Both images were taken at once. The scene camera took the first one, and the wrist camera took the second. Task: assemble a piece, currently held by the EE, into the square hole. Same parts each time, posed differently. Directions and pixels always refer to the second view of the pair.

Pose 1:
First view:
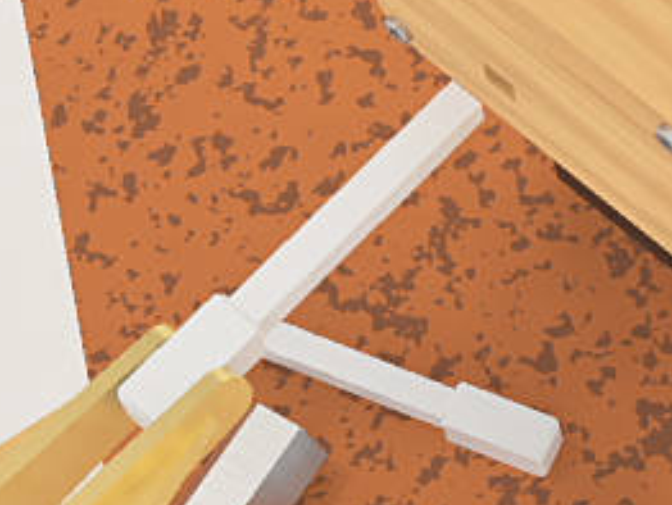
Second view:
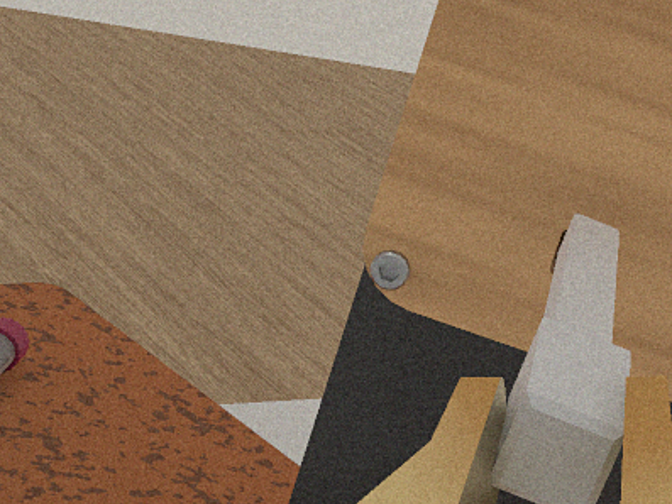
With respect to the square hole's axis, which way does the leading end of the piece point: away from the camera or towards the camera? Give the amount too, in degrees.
0.0°

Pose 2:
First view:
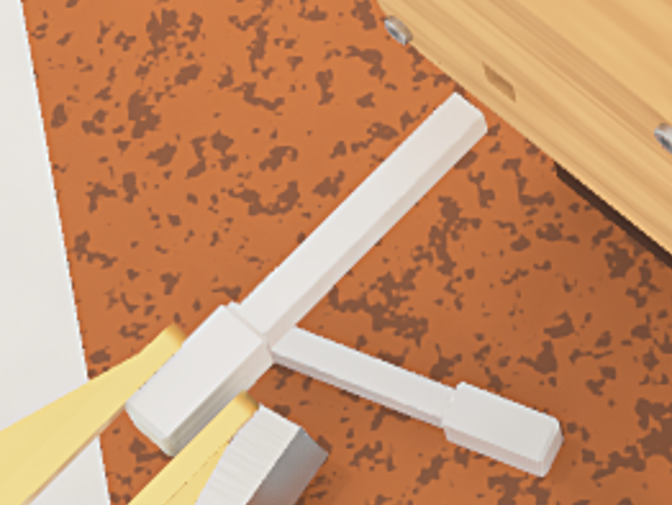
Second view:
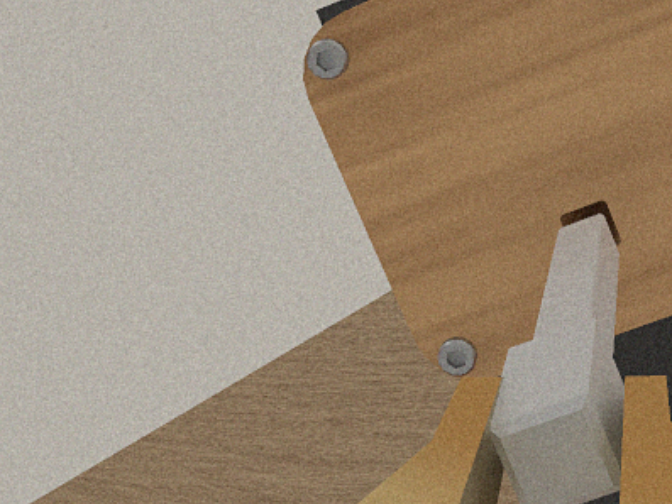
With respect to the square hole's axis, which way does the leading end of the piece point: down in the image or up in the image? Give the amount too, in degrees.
Down, 0.2°

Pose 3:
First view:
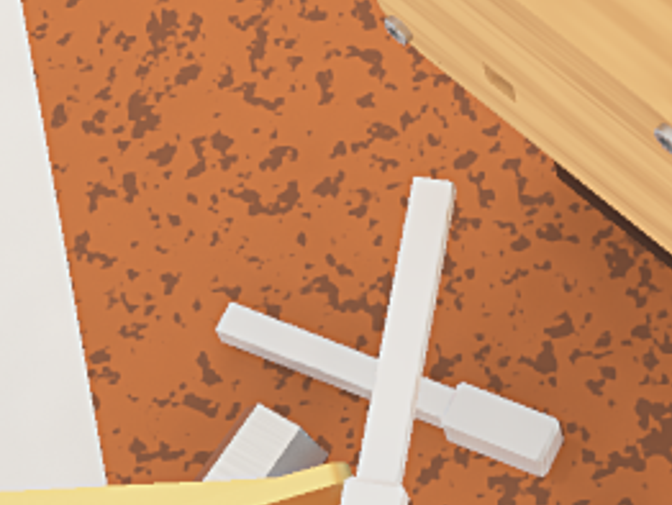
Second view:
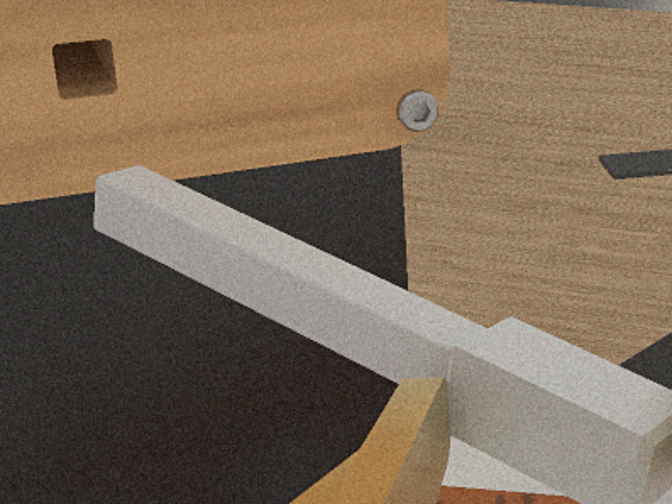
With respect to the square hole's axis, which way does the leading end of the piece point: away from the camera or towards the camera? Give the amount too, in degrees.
Towards, 19.6°

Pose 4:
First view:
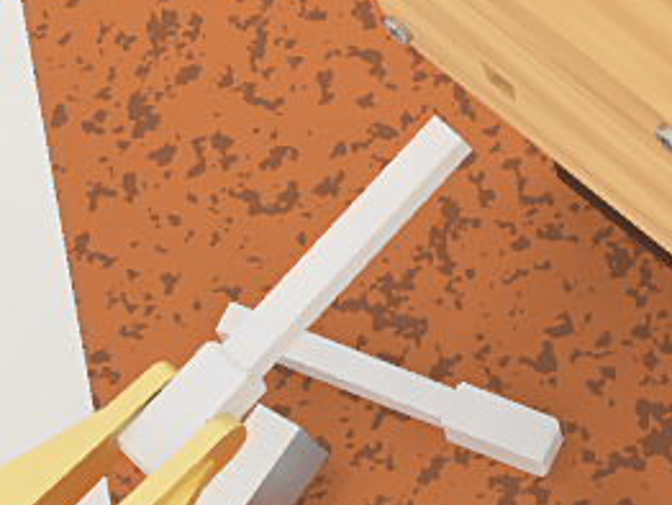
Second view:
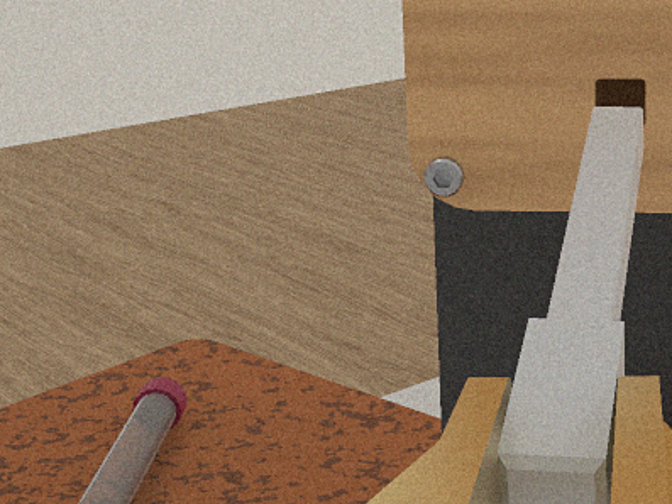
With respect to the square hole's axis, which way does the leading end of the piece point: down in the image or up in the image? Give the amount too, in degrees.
Up, 13.3°

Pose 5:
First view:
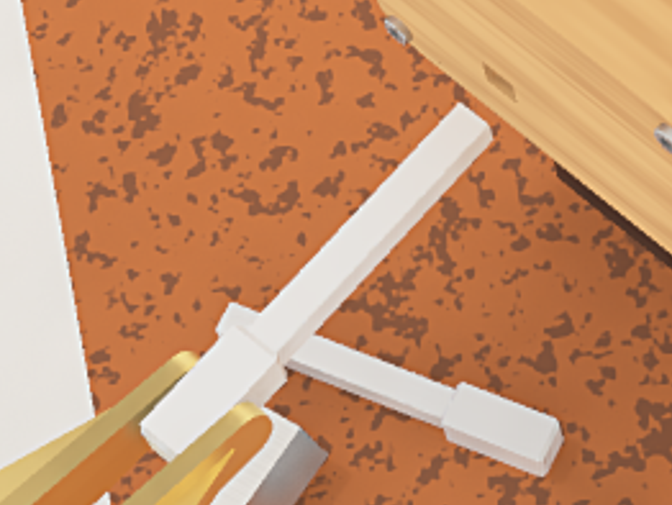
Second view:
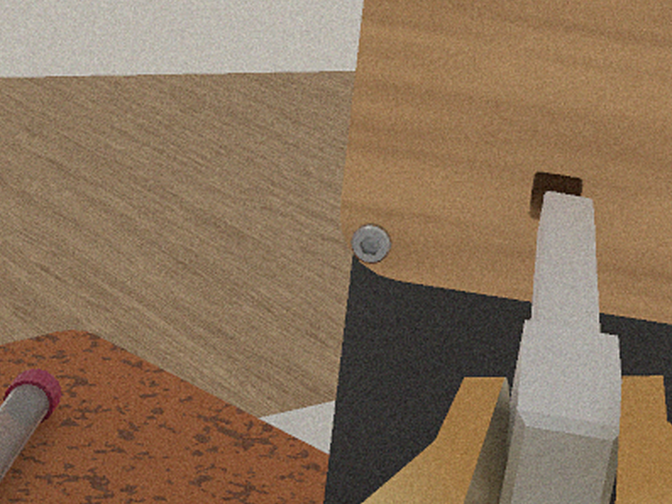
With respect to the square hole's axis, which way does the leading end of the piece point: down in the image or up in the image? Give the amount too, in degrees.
Up, 1.9°

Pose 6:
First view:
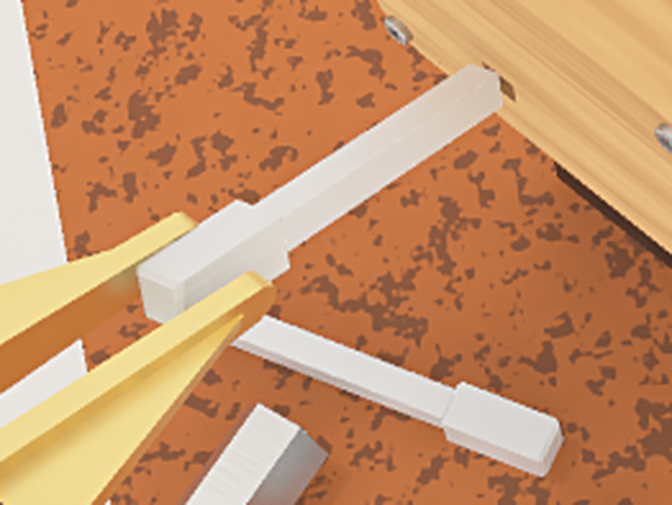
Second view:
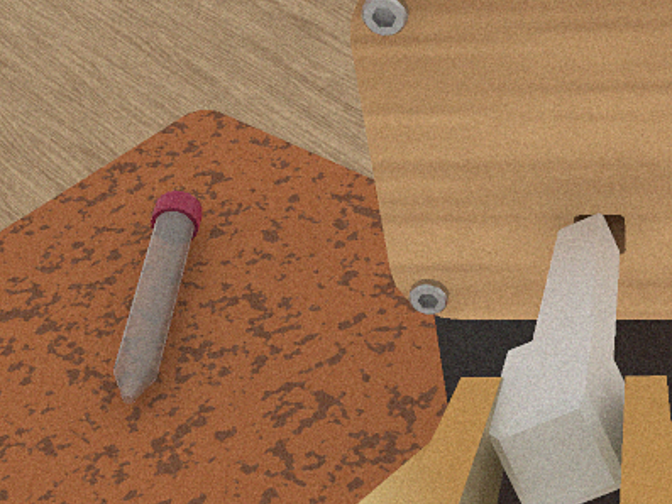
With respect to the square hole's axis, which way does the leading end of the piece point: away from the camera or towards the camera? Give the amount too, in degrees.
Away, 24.5°
